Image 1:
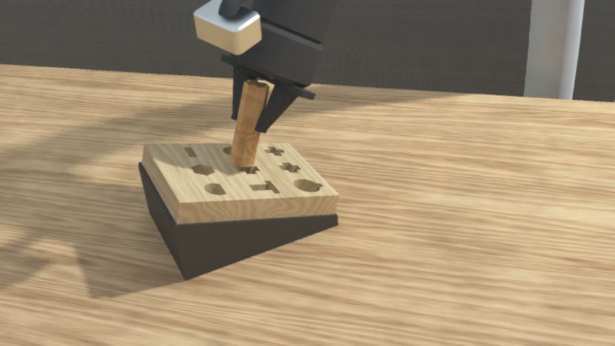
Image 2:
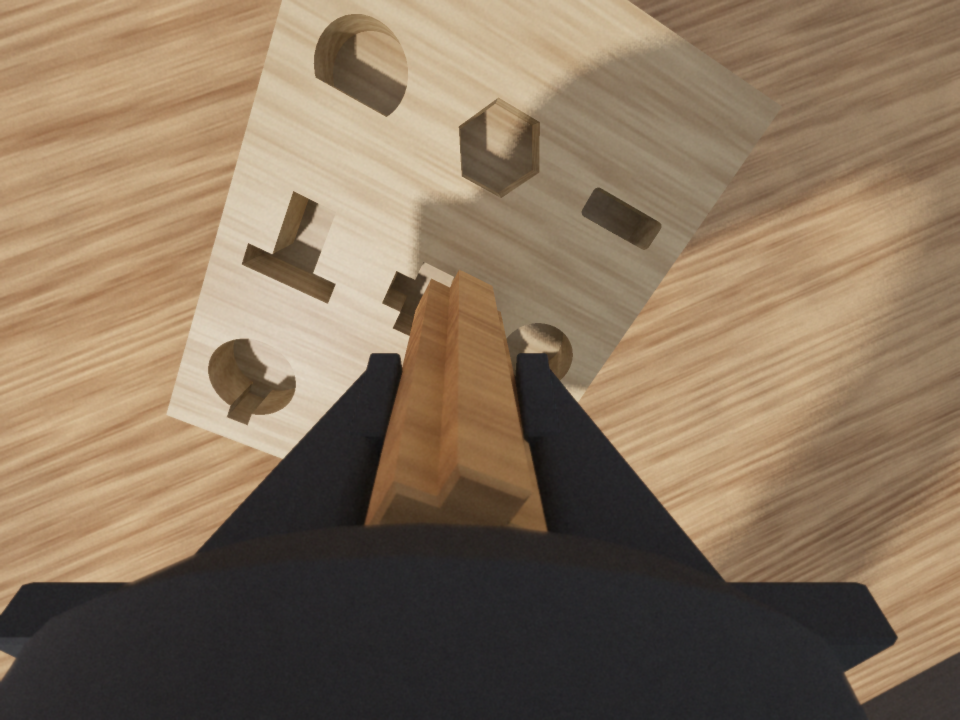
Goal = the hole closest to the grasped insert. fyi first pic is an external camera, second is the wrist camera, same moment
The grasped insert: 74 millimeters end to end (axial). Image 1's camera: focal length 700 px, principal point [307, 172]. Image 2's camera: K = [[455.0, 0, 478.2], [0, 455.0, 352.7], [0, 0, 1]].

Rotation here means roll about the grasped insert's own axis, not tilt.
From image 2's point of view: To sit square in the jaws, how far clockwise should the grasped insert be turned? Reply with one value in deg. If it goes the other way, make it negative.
-28
